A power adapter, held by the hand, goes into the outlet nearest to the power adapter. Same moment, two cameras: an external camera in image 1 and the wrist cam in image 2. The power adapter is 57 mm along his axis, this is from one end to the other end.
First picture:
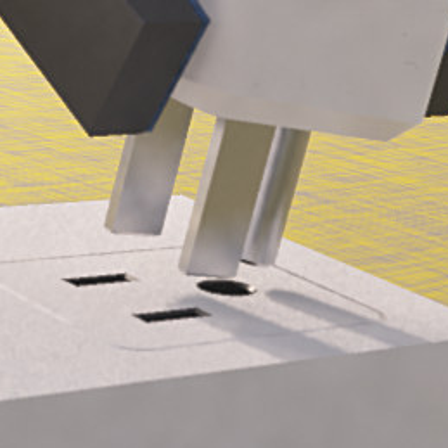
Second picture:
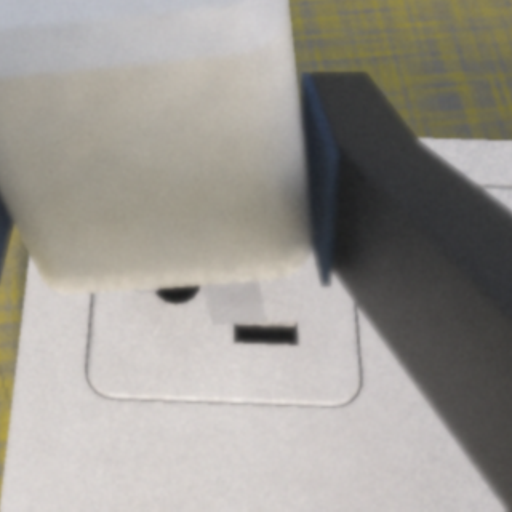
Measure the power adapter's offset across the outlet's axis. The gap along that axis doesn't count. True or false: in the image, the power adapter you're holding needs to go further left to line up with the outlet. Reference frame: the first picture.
True
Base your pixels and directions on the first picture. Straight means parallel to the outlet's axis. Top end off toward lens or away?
away
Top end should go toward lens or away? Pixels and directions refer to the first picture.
toward
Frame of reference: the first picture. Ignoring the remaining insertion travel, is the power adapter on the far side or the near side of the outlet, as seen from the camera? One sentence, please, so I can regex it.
It is on the far side.
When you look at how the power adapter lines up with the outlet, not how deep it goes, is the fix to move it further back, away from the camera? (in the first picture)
No
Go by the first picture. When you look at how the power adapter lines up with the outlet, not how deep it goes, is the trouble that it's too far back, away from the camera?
Yes
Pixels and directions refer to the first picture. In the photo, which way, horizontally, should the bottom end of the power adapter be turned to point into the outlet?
Right
